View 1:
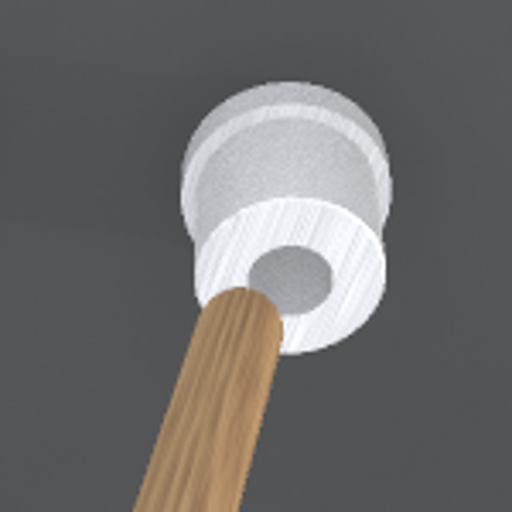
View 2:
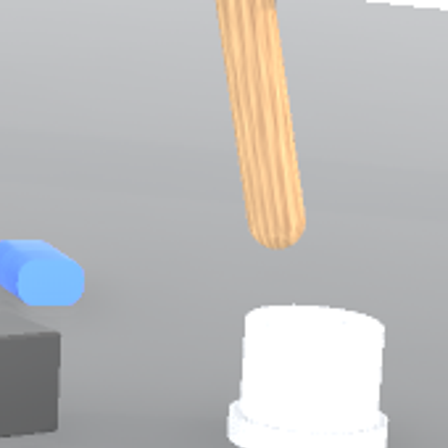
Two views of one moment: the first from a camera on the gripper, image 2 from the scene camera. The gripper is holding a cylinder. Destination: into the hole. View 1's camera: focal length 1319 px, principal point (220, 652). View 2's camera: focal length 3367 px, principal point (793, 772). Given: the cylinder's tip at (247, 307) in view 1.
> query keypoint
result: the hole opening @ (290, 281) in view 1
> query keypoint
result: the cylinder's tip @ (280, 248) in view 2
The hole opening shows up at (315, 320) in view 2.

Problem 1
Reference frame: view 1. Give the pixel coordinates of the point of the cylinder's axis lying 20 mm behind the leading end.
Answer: (217, 408)
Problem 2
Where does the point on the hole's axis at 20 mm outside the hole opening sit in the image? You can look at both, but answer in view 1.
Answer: (295, 385)
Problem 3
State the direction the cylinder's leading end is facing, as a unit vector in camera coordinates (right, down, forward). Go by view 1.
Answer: [0.19, -0.74, 0.64]
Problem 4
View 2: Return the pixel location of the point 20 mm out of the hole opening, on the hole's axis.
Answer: (322, 213)
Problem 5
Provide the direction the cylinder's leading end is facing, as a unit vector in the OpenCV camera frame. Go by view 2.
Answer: [0.09, 0.94, 0.33]
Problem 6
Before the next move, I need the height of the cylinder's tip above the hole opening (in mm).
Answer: 12.2
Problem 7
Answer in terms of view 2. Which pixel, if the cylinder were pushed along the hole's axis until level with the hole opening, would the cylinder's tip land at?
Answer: (276, 312)
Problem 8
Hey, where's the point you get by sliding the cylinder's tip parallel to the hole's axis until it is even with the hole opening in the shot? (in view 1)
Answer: (246, 246)
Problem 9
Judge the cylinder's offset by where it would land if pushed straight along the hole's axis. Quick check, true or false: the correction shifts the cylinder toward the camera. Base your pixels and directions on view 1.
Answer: False
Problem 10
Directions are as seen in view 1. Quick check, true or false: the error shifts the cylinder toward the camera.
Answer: True
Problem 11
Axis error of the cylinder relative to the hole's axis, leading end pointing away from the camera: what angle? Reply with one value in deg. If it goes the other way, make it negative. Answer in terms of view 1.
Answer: 6
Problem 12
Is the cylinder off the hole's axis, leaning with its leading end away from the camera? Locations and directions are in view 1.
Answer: Yes
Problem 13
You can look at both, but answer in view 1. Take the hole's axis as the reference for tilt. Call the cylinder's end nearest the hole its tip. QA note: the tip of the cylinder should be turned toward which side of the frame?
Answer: Left
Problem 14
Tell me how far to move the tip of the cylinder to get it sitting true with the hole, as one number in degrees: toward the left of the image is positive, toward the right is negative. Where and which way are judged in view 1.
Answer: 10°
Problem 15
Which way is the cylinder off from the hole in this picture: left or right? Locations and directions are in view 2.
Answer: left
